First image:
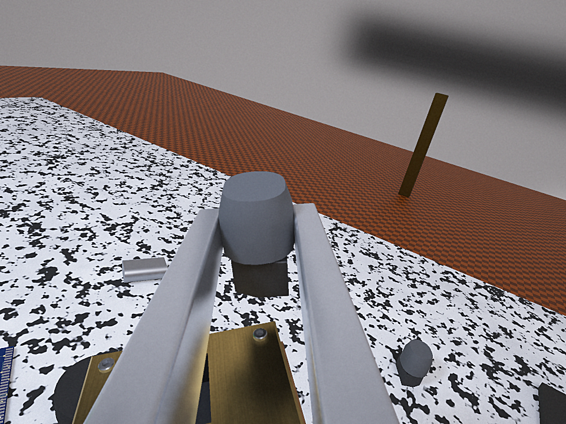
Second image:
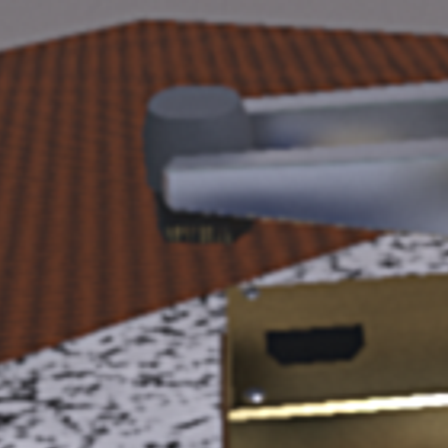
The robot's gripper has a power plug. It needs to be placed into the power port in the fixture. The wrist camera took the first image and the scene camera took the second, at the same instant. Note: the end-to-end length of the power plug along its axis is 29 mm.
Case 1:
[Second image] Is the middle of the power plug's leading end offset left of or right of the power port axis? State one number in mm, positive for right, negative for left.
-20.8
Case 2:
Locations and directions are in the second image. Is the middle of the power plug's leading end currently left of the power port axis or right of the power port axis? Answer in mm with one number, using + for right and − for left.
-20.8
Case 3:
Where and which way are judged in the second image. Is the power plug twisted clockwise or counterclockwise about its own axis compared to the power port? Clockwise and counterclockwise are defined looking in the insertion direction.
Clockwise
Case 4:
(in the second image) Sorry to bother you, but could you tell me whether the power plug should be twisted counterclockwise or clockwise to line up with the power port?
Counterclockwise
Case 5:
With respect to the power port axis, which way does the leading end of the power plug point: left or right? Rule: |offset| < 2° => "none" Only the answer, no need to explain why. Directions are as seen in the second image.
none
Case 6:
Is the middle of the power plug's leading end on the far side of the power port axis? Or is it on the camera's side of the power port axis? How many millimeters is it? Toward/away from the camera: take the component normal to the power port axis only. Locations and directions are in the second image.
26.5 mm to the far side
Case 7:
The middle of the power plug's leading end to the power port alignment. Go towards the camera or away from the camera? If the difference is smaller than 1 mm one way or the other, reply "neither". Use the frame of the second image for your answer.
Towards
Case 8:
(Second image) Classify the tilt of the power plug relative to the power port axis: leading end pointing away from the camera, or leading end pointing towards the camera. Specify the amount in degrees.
0°
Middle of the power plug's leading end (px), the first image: [262, 274]
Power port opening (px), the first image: [179, 391]
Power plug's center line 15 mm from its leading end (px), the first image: [258, 231]
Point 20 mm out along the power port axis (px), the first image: [163, 334]
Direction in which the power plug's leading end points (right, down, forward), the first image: [0.04, 0.88, 0.48]
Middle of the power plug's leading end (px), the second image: [205, 227]
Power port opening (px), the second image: [315, 345]
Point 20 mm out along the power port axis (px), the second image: [309, 259]
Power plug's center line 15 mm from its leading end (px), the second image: [199, 163]
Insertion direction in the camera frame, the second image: [0.06, 0.87, 0.49]
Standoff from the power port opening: 15.5 mm
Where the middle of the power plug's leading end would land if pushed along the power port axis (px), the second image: [211, 292]
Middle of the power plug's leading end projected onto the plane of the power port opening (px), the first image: [265, 313]
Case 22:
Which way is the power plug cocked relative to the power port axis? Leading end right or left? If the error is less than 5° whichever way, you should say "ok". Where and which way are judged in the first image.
ok
